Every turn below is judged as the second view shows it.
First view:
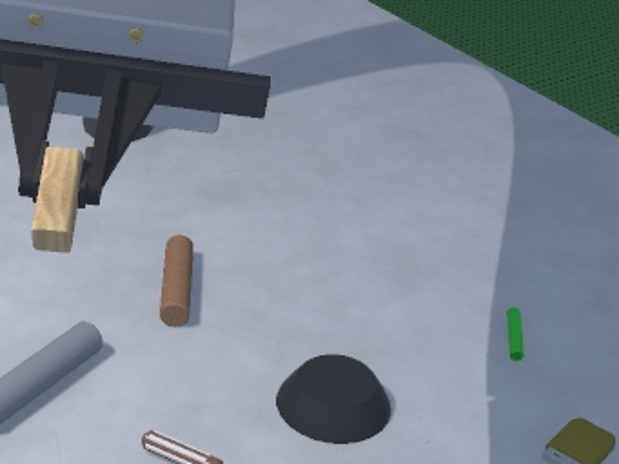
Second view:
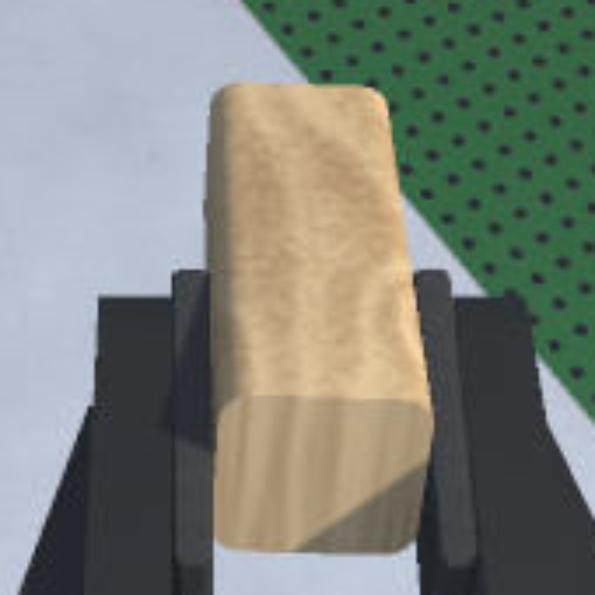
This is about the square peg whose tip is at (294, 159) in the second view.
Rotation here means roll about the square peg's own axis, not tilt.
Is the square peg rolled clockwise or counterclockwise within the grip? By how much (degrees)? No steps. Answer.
clockwise, 2°
